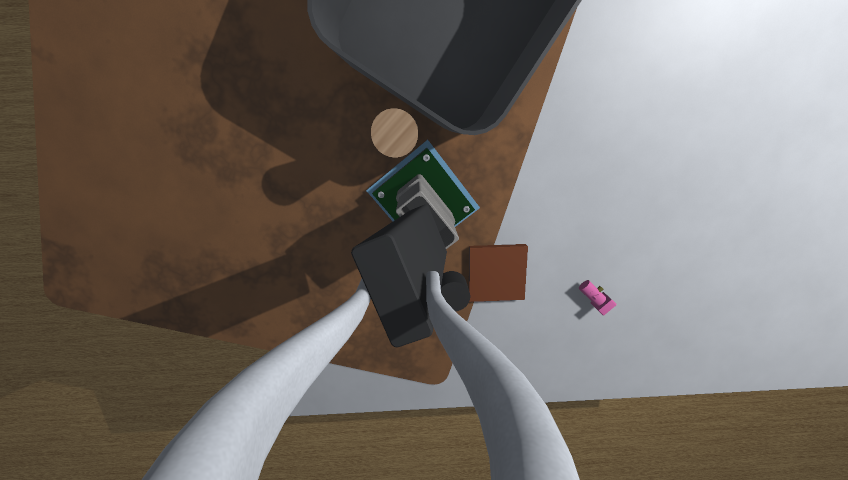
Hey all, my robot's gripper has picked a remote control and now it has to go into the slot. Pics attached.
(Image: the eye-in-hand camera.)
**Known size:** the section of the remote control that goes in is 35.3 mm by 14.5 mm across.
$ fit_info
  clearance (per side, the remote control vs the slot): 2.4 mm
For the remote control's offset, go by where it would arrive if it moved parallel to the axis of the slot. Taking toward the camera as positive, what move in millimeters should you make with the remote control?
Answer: 2.3 mm
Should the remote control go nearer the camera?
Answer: Yes
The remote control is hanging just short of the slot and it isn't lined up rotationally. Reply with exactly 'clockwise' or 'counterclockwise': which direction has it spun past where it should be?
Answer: clockwise
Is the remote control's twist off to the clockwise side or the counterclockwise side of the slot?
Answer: clockwise
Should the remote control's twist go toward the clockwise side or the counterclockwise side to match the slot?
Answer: counterclockwise
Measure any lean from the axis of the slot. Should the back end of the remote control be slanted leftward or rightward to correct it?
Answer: It should be slanted rightward.
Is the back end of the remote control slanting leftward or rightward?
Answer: It slants leftward.
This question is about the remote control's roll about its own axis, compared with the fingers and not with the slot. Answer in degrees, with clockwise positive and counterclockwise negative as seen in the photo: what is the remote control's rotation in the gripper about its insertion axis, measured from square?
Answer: -22°
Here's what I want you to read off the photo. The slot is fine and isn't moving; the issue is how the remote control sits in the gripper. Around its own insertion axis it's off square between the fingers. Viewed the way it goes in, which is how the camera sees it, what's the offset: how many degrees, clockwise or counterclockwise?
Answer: 22 degrees counterclockwise
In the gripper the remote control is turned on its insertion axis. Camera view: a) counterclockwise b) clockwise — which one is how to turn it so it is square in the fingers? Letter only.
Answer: b
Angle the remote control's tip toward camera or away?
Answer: toward
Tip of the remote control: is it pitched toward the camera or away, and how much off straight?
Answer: Away, 9°
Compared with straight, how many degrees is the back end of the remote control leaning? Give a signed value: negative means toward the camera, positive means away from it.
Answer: -9°
